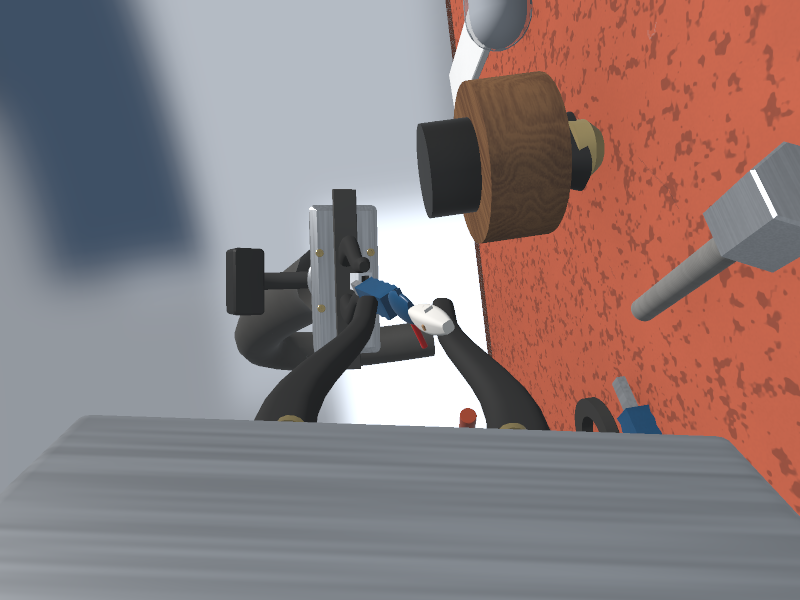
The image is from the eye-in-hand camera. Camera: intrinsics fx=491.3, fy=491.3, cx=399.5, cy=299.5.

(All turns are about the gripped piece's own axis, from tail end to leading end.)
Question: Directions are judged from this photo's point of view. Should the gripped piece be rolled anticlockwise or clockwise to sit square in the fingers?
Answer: clockwise
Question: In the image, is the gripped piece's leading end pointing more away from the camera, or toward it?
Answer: away
